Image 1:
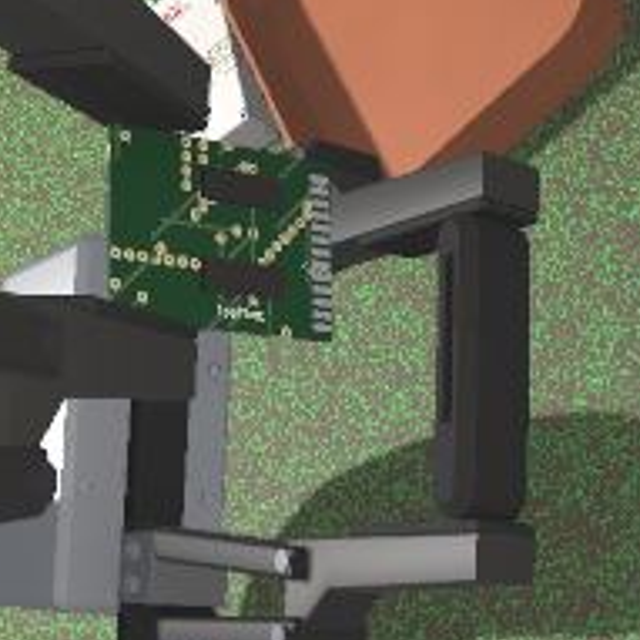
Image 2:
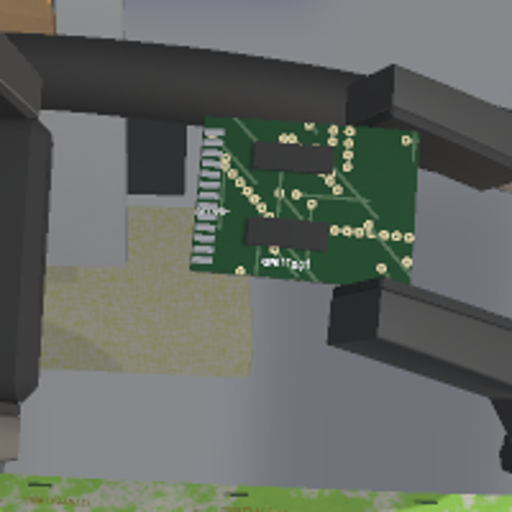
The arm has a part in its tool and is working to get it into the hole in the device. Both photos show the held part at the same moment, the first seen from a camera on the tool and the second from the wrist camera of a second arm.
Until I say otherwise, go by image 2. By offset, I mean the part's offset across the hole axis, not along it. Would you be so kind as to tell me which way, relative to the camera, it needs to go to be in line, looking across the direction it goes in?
Toward the camera

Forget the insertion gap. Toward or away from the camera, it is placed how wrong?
Too far away from the camera

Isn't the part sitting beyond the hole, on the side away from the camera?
Yes

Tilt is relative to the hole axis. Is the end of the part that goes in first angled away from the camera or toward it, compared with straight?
away

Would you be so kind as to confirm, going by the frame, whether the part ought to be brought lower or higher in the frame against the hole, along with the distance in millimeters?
Lower, 8.7 mm

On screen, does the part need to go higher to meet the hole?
No

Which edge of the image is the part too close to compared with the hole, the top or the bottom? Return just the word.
top

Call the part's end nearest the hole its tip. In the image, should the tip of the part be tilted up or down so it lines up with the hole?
down

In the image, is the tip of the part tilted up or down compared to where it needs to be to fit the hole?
up

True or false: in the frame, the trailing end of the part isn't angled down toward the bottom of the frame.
False
